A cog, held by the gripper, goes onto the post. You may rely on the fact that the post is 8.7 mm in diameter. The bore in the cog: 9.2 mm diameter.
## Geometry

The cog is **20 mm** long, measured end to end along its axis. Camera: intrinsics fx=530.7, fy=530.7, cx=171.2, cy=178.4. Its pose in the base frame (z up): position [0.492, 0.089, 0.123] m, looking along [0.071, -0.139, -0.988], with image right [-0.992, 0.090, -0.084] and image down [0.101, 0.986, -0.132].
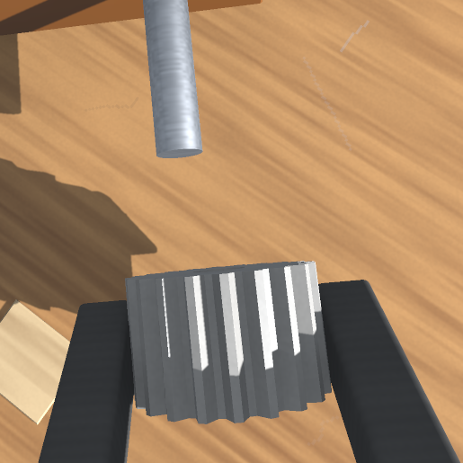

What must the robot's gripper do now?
Shift the cog 5.0 mm to the left and 3.9 mm away from the viewer. Then push it straight on.

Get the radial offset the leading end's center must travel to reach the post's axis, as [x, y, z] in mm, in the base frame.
[5.1, 0.0, -3.8]

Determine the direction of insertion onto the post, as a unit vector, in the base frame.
[0.00, -1.00, 0.00]

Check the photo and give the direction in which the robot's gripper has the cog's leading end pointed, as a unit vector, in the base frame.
[0.00, -1.00, 0.00]

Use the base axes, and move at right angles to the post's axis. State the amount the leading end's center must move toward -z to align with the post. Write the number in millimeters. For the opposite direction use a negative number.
3.8

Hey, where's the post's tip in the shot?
[179, 153]

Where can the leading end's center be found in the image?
[218, 269]

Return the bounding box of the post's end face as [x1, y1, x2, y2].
[156, 148, 202, 158]

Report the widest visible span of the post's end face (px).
46

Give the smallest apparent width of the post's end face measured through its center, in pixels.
9

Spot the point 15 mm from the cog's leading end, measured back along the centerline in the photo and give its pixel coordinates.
[227, 358]

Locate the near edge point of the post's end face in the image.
[178, 149]

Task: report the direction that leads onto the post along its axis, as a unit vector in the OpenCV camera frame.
[-0.09, -0.99, 0.14]

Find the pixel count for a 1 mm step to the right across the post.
5.3

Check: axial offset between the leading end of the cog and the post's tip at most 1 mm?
No

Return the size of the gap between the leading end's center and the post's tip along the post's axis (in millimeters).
21.9

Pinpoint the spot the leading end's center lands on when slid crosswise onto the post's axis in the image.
[190, 271]

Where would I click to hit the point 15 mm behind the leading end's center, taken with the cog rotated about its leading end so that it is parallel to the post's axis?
[227, 358]

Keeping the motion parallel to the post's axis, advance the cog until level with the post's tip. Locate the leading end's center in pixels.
[206, 147]
